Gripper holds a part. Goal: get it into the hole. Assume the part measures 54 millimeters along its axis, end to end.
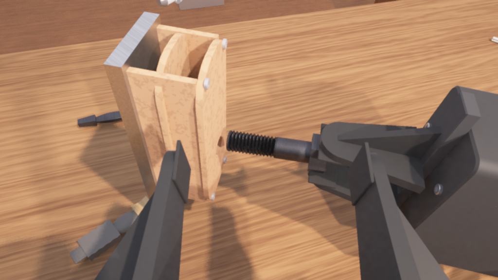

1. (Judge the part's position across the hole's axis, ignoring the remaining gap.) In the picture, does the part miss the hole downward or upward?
It misses upward in the picture.
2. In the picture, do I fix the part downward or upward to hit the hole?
Fix it downward in the picture.
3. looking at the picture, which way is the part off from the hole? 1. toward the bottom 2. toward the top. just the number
2
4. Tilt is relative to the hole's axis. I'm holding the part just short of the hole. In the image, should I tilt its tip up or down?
Up
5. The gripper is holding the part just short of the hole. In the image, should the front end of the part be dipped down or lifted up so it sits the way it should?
up
